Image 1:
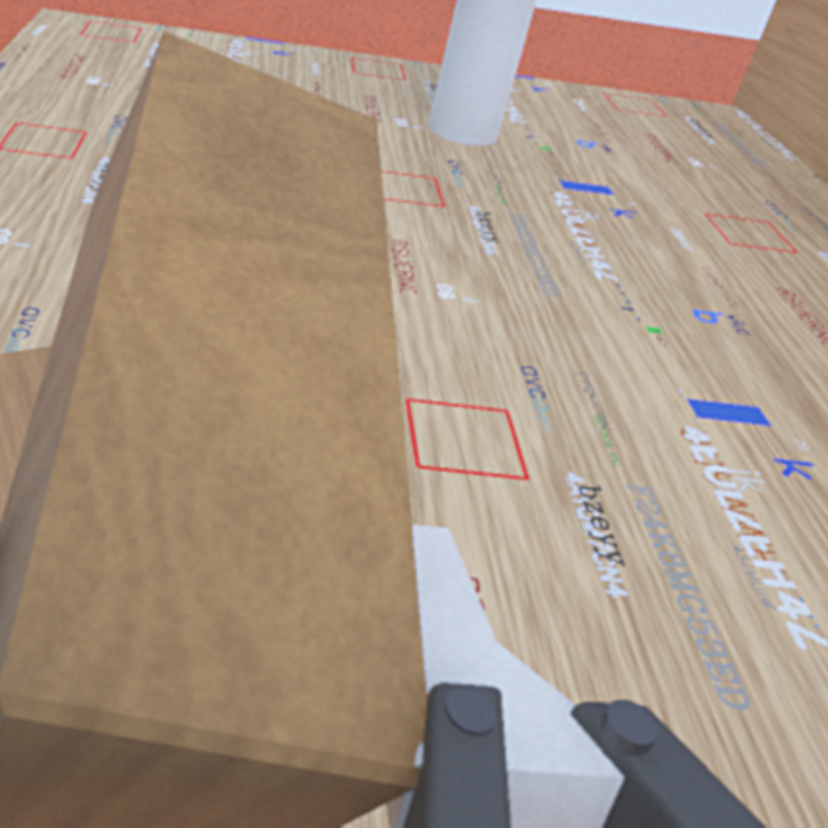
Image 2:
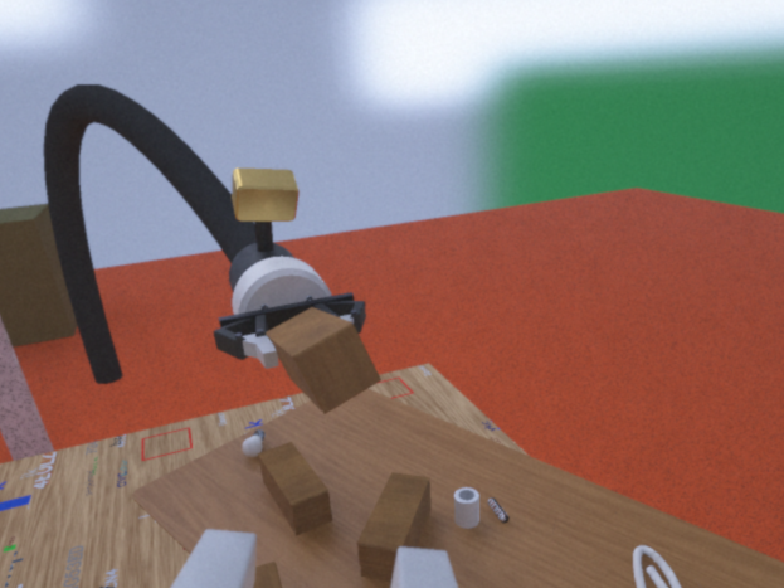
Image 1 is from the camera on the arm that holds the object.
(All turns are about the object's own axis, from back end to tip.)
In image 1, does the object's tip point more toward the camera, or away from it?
away
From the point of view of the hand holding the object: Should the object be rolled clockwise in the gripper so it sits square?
no
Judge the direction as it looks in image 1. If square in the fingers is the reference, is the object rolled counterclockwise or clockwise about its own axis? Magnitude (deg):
17° clockwise
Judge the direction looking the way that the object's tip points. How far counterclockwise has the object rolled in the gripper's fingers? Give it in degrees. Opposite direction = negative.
-17
